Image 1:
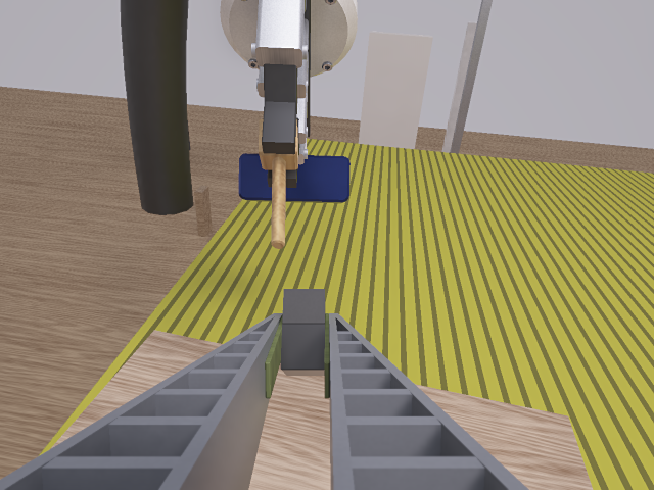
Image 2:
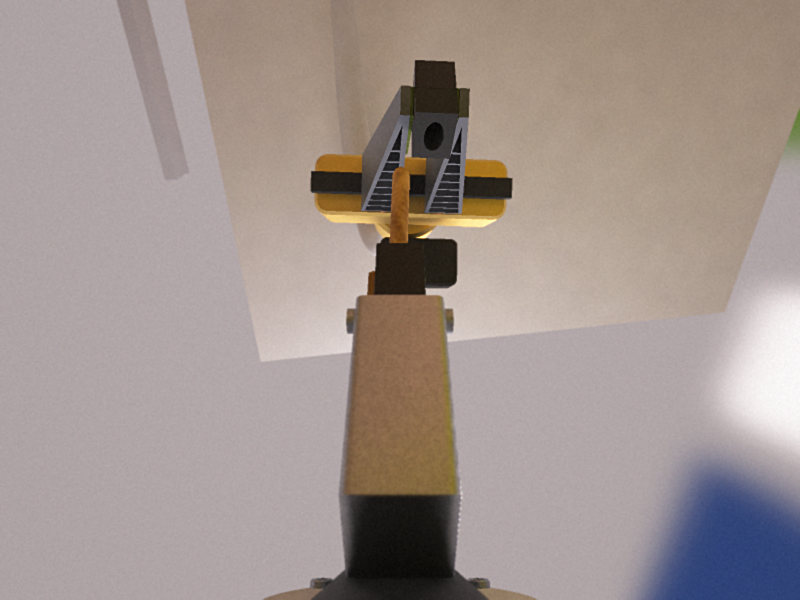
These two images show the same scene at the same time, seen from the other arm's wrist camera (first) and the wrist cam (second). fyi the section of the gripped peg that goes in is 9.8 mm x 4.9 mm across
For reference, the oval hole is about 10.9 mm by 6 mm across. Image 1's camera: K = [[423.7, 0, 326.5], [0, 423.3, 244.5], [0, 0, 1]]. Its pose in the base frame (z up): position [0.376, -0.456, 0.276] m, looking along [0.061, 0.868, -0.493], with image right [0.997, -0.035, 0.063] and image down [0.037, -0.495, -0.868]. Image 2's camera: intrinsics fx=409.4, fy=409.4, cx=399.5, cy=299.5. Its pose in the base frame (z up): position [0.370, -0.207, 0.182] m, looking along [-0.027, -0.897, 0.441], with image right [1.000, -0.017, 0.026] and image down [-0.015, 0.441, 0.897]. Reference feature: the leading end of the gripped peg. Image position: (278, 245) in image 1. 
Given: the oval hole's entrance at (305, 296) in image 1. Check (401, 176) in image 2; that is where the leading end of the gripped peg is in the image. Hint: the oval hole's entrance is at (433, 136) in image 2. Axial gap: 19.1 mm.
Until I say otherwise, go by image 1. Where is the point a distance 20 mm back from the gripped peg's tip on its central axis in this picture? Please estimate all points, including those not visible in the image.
(278, 192)
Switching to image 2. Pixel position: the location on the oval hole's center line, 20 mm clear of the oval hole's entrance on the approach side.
(435, 187)
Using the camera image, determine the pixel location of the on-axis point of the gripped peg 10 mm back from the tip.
(399, 206)
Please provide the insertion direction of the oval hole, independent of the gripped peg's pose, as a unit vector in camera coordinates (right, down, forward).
[0.01, -0.90, 0.44]
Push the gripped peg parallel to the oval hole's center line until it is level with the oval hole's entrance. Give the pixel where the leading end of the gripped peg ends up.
(401, 127)
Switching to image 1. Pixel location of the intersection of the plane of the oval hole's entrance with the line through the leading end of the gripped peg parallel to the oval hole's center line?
(275, 298)
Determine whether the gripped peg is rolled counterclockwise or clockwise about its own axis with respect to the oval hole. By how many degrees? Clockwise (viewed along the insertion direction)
counterclockwise, 2 degrees
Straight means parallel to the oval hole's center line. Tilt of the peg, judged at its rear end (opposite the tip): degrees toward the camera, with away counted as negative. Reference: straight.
7°
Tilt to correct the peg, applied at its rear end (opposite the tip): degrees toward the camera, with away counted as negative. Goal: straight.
-7°
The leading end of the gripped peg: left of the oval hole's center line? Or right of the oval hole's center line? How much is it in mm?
left, 9.8 mm
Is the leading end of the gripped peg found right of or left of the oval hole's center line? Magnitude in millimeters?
left, 9.8 mm
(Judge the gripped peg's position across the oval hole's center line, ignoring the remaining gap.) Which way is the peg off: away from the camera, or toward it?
away
